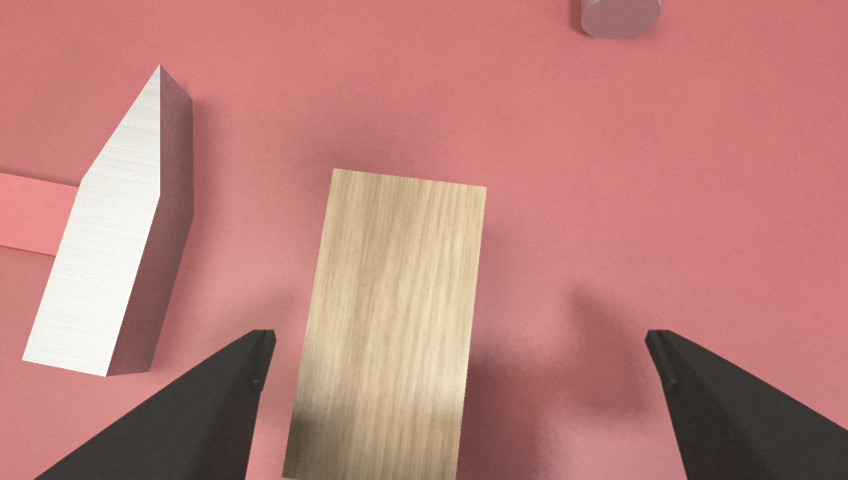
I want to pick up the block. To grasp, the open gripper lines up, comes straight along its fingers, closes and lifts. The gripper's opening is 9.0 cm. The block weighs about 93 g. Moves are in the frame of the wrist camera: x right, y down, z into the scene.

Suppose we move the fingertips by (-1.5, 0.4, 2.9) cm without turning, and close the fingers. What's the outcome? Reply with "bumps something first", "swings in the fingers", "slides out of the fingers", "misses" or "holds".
holds

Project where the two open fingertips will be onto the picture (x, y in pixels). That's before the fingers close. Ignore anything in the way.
(253, 328) and (554, 328)

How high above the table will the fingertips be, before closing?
2.5 cm

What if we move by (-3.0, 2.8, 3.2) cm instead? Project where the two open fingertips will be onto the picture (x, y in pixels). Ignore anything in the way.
(207, 407) and (503, 407)

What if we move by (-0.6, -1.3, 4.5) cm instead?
(296, 271) and (570, 271)

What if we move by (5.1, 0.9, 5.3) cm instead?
(469, 333) and (729, 333)

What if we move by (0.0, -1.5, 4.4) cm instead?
(313, 264) and (588, 265)
